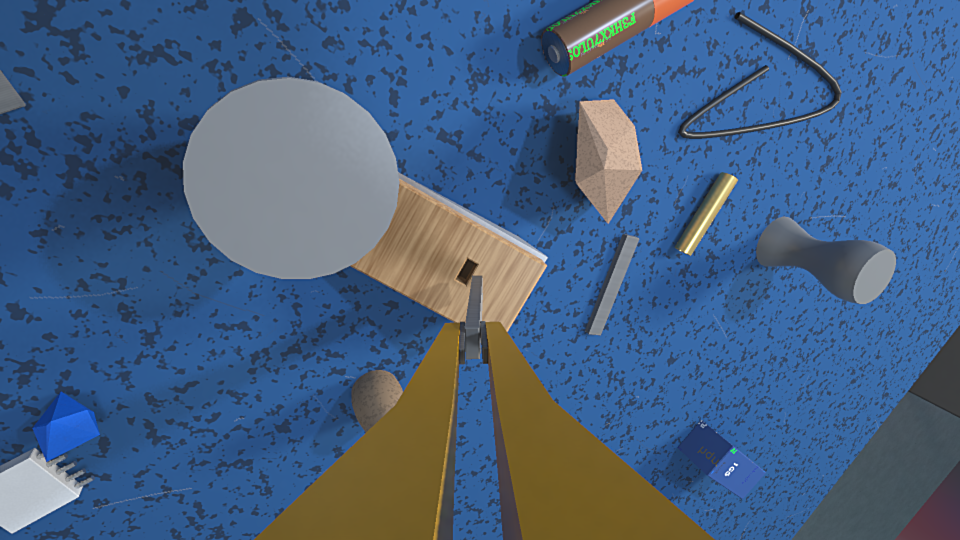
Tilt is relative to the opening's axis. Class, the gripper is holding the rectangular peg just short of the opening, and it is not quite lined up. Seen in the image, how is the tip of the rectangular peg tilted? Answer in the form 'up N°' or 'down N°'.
up 2°
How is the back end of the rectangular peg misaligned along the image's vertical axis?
Tilted down
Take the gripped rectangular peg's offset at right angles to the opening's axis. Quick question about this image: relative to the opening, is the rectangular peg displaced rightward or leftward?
It's displaced rightward.
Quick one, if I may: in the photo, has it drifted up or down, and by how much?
Down, 3.8 mm
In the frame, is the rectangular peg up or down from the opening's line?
It's down from the line in the frame.
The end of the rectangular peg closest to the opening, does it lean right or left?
It leans right.
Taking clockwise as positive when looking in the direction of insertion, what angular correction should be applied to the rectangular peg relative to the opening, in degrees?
31°
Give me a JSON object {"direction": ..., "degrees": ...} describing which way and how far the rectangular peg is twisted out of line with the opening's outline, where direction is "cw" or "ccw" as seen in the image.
{"direction": "ccw", "degrees": 31}
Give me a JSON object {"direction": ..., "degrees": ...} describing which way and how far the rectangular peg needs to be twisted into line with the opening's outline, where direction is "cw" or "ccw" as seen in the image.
{"direction": "cw", "degrees": 31}
